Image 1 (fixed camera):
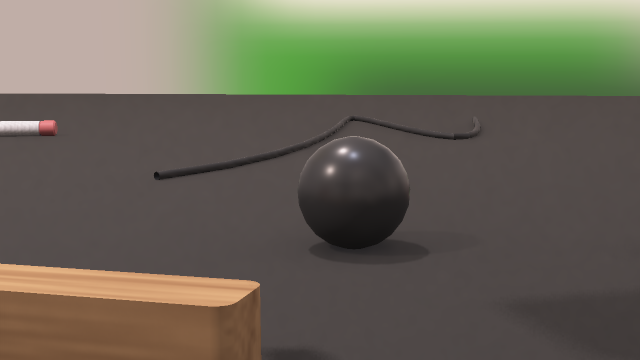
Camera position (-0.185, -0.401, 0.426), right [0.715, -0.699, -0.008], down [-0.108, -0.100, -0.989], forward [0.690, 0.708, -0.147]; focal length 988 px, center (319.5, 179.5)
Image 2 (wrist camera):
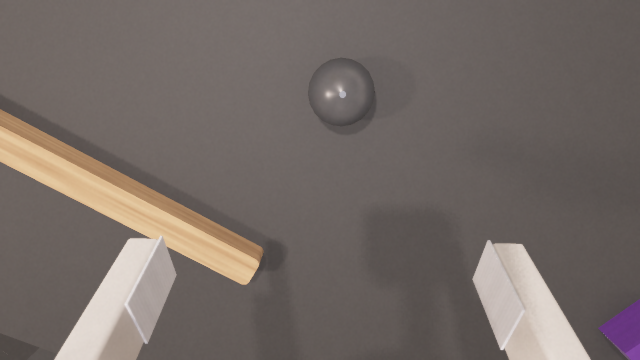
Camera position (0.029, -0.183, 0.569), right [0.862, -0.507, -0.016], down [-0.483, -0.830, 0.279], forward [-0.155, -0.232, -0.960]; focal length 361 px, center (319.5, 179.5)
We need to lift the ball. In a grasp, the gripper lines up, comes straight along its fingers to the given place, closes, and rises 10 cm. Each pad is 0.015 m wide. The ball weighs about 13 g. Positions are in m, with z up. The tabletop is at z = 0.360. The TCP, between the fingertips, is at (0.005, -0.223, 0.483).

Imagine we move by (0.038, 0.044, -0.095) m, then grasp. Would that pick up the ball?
No

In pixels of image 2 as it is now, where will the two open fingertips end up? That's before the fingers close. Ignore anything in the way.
(260, 50) and (433, 52)

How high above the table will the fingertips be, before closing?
0.028 m

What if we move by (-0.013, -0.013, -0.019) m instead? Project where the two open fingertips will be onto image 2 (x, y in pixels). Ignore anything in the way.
(186, 276) and (434, 280)

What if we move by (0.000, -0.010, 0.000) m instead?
(191, 283) and (494, 288)
